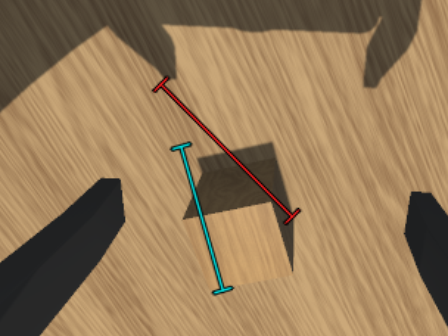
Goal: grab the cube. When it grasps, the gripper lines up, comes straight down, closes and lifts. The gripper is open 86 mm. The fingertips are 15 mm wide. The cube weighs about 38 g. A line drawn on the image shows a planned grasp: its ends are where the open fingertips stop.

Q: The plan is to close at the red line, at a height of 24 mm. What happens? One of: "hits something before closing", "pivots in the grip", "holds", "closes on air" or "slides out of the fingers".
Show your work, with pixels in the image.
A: Open fingertips: [160, 84] and [292, 216]
Way in: a finger hits the cube at [279, 246].
Answer: hits something before closing
